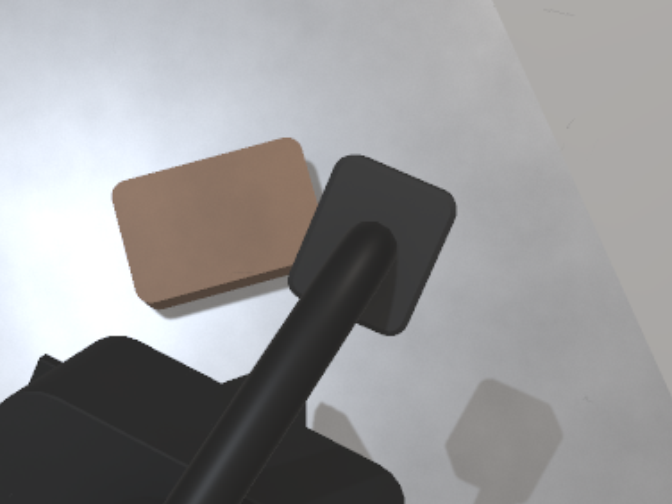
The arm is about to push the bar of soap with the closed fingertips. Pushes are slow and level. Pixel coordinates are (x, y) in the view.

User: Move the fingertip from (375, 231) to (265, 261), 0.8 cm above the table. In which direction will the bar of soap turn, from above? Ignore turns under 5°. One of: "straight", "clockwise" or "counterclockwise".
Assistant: clockwise
